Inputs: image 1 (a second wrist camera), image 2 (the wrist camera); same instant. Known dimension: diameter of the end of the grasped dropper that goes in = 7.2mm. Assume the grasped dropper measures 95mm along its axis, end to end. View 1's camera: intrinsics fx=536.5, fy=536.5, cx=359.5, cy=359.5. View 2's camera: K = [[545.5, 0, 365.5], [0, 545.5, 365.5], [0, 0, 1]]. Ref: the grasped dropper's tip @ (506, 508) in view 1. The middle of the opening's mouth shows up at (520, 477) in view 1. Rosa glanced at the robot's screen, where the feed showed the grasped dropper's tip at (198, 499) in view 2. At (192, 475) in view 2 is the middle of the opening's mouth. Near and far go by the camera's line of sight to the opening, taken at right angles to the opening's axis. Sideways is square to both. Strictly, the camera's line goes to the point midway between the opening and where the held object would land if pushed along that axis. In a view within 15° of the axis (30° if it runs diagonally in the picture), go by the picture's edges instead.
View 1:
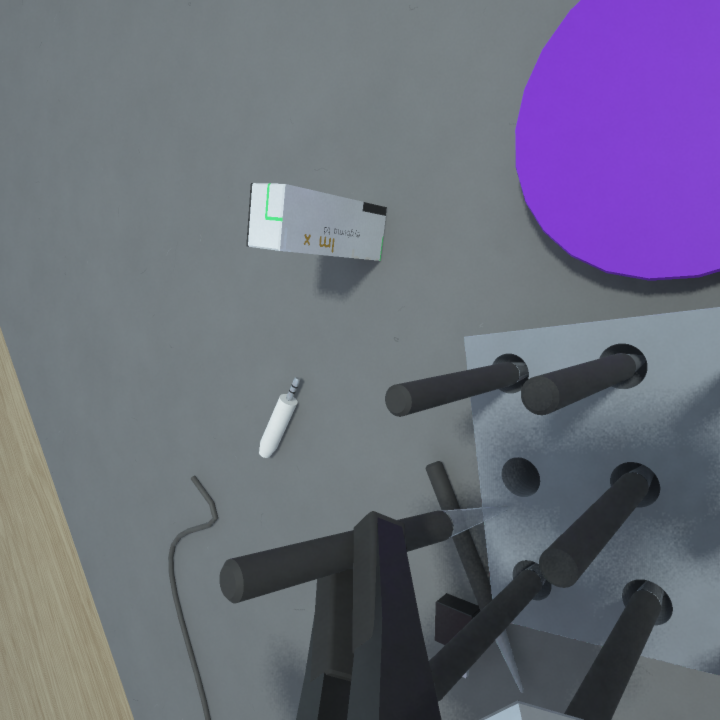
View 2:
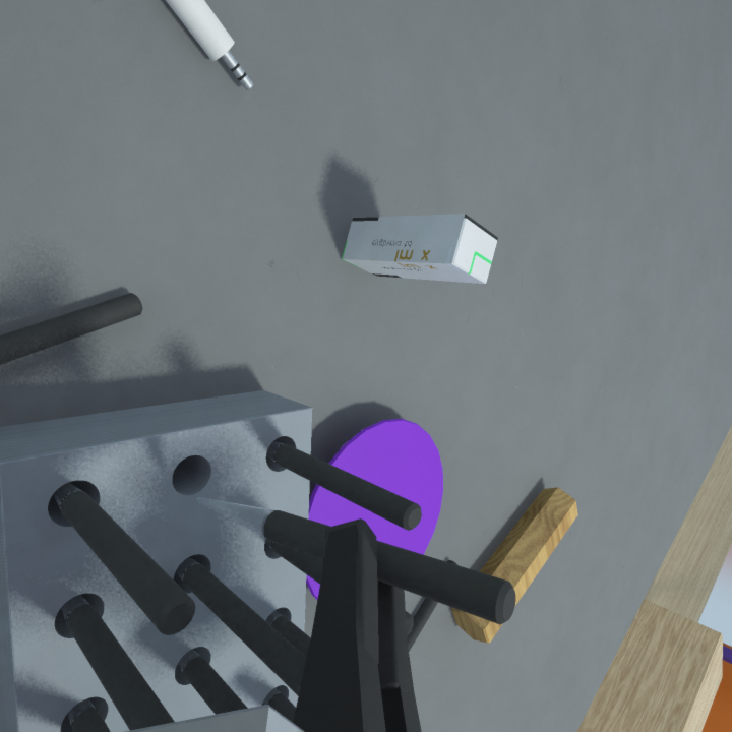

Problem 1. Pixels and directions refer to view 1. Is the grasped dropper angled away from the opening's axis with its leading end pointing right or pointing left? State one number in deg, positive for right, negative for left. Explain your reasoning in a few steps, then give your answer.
Leading end at (506, 508)
50 mm back along its center line: (394, 537)
If it were straight, that would be at (414, 572)
The difference has a component of 23.1 px left
At about 3.76 px/mm, that's 23.1 / 3.76 = 6.1 mm
Its tail end leans asin(6.1 / 50) = 7° that way, so its leading end points right
Answer: 7
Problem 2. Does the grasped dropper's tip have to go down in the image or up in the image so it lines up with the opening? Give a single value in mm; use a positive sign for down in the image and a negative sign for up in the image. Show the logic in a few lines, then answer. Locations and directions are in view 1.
Leading end at (506, 508), opening at (520, 477)
Gap along the axis ≈ 15.1 mm
Pushed straight in, it lands at (525, 494)
Its miss has a component of 15.8 px down in the image
Scale that way ≈ 2.99 px/mm
Offset = 15.8 / 2.99 = 5.3 mm
Answer: -5.3
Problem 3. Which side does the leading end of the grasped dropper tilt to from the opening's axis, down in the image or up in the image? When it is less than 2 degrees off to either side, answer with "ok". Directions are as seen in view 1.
down
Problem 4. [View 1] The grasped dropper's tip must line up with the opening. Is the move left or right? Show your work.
Leading end at (506, 508), opening at (520, 477)
Gap along the axis ≈ 15.1 mm
Pushed straight in, it lands at (525, 494)
Its miss has a component of 6.1 px right
Scale that way ≈ 3.05 px/mm
Offset = 6.1 / 3.05 = 2.0 mm
Answer: left
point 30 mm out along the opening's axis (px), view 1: (477, 503)
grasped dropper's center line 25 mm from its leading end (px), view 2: (255, 519)
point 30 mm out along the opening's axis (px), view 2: (242, 508)
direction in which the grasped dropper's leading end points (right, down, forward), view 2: [-0.79, -0.05, 0.62]
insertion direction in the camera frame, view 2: [-0.69, -0.17, 0.70]
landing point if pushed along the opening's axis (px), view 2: (175, 483)
